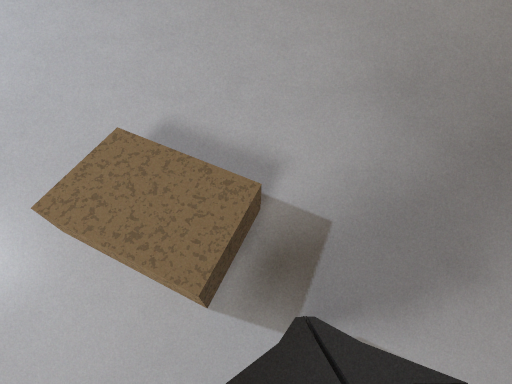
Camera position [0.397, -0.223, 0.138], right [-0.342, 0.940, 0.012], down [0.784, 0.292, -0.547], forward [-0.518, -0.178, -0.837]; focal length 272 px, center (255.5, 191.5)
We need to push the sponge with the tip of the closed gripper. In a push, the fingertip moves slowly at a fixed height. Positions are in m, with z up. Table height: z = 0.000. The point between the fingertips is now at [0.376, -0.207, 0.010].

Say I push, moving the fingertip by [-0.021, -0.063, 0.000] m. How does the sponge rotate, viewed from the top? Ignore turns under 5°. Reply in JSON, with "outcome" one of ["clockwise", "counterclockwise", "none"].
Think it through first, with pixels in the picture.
The push goes from [304, 330] to [194, 239].
In the picture, it goes mostly left.
The center of mass is at [157, 208].
The push's line passes through the center of mass.
Pushing left, through the center of mass, slides it with almost no turn.
Answer: {"outcome": "none"}
